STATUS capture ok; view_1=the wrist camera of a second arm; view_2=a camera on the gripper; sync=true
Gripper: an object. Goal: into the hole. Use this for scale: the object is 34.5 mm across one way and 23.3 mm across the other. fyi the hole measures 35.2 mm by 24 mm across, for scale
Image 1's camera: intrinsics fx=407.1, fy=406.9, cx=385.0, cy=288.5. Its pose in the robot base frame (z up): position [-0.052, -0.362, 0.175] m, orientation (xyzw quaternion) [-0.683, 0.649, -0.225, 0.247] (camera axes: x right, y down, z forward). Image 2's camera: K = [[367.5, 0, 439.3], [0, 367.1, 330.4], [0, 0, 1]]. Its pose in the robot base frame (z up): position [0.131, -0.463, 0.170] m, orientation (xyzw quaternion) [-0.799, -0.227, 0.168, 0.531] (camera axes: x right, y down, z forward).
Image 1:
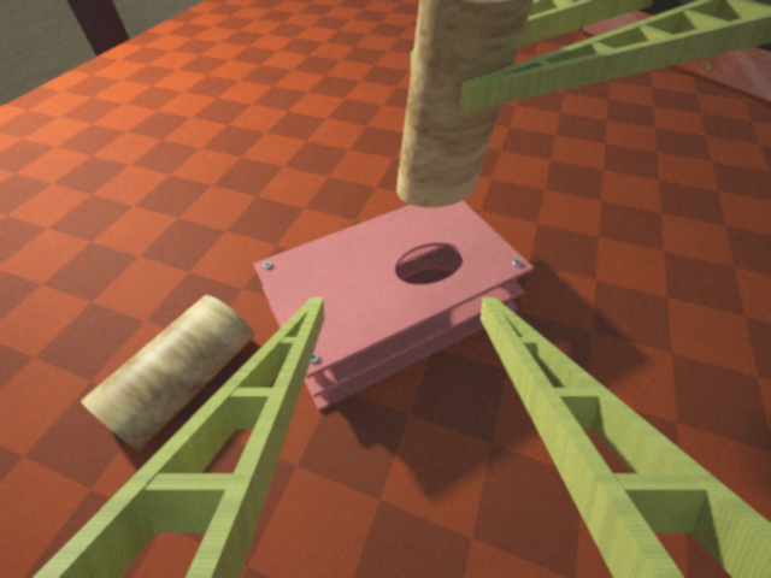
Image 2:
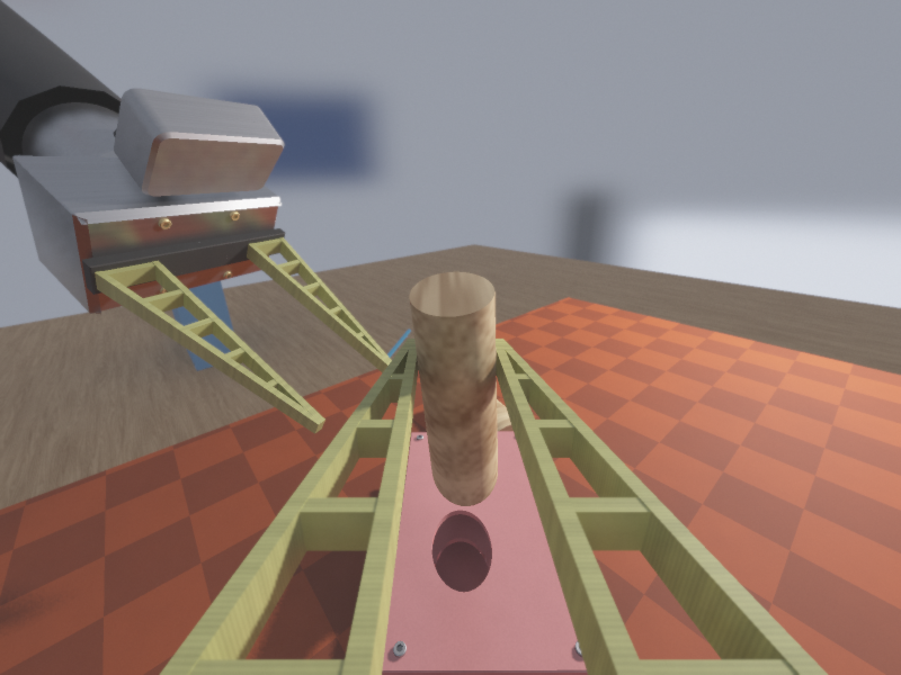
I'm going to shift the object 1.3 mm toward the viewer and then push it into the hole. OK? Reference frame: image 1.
No. Swing the object's top 5° to the left, pivoting on its tip. Then make that move, and push it straight in.
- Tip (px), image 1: (437, 186)
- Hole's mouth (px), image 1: (429, 262)
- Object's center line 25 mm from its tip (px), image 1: (450, 126)
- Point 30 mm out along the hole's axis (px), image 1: (434, 213)
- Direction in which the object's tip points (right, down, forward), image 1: [-0.08, 0.62, 0.78]
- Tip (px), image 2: (464, 463)
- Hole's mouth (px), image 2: (461, 546)
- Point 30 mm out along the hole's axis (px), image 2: (461, 489)
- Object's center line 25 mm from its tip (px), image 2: (460, 407)
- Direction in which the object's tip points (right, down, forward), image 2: [0.08, 0.89, 0.44]
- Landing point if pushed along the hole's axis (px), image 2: (464, 548)
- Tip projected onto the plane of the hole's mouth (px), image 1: (429, 260)
